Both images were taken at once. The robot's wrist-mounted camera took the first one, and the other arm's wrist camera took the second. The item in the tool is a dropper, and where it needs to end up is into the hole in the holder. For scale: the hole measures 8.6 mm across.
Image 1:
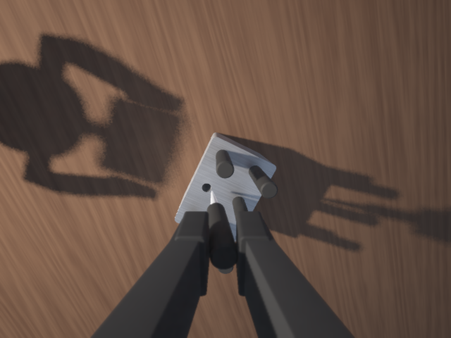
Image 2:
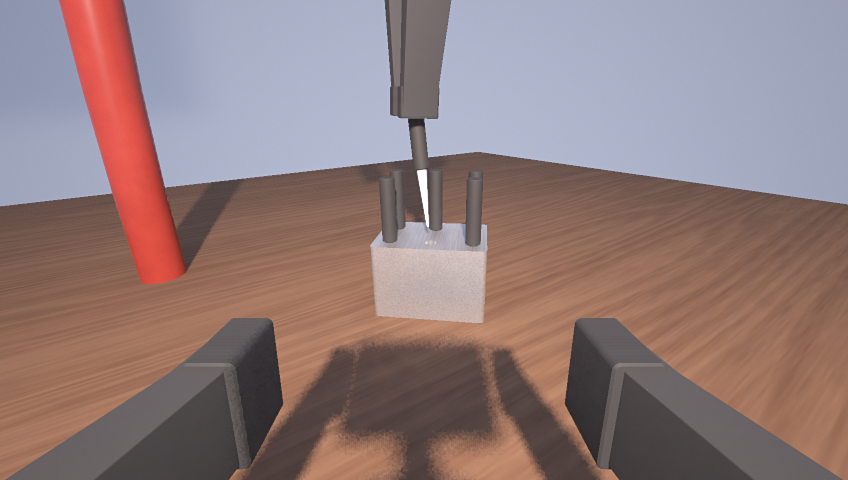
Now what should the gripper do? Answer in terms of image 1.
Tilt the dropper's tail end 3° left and 4° farther from the camera, pivoting on its tip. Shift the dropper 5.1 mm left and 1.0 mm farther from the camera. Then slide it straight in.
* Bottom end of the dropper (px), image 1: (212, 191)
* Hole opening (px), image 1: (206, 187)
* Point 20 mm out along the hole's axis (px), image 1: (205, 195)
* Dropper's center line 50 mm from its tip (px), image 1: (216, 214)
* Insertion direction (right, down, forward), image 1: [-0.04, -0.23, 0.97]
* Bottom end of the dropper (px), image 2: (427, 226)
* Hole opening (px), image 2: (430, 242)
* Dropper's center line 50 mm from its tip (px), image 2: (420, 161)
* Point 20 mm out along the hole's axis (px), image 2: (430, 218)
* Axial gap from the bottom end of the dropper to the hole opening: 11.9 mm
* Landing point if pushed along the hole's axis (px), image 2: (427, 240)
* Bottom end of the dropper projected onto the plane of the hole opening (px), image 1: (212, 187)
